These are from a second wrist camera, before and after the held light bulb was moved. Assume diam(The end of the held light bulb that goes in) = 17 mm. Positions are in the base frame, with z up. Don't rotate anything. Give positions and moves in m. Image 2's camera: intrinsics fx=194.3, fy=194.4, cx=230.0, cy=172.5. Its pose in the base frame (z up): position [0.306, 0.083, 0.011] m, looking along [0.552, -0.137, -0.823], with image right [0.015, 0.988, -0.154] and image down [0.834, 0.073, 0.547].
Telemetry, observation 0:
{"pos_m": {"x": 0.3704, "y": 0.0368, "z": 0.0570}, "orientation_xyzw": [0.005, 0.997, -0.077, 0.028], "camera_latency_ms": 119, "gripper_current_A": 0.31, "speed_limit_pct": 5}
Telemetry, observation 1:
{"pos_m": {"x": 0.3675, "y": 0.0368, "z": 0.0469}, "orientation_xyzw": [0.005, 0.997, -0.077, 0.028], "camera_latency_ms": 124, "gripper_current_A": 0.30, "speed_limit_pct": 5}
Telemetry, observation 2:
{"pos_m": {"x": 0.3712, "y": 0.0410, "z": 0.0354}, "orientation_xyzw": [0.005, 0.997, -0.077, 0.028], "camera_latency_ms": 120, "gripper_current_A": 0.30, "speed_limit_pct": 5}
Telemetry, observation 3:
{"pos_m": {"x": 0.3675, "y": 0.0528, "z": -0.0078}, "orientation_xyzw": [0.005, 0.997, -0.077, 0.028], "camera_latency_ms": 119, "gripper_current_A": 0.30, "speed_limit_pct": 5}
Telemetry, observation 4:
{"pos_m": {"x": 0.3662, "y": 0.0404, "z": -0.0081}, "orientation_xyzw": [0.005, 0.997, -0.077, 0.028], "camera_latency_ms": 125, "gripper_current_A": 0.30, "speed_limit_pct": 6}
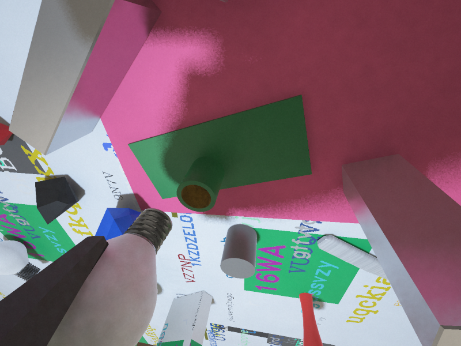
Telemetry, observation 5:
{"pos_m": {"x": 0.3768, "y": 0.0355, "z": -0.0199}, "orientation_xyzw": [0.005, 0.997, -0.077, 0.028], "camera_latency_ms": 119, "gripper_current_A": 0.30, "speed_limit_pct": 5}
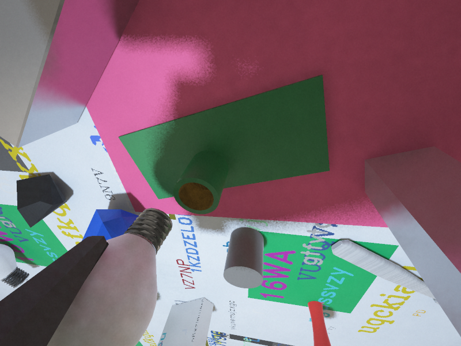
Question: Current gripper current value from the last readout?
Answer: 0.30 A
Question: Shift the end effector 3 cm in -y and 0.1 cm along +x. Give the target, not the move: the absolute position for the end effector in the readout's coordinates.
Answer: {"x": 0.3778, "y": 0.0055, "z": -0.0199}
